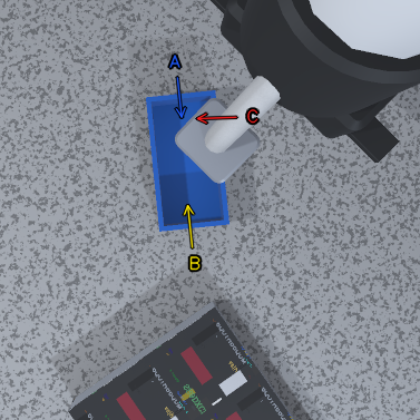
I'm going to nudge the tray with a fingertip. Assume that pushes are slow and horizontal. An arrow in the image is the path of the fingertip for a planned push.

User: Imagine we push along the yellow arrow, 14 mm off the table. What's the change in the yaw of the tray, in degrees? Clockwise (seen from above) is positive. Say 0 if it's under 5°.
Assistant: 0
